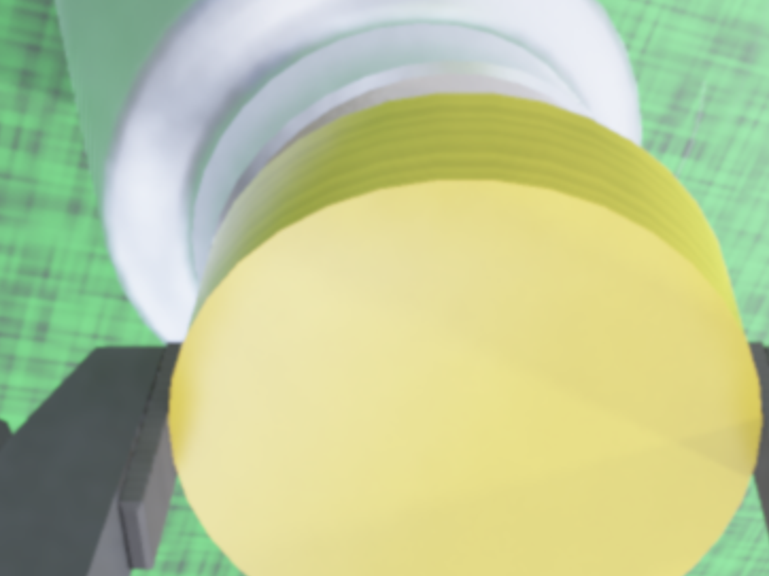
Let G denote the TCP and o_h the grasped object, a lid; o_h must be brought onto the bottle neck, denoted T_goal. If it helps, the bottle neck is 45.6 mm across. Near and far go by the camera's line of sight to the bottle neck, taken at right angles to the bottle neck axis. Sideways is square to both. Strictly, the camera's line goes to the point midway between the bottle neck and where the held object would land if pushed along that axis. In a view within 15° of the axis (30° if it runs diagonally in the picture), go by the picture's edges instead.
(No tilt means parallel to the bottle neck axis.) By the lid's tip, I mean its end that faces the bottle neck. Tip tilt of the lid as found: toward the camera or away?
As found, the tip is tilted 9° away from the camera.

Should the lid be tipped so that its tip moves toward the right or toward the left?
Its tip should move toward the left.

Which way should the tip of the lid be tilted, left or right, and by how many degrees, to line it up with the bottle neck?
Left, 15 degrees
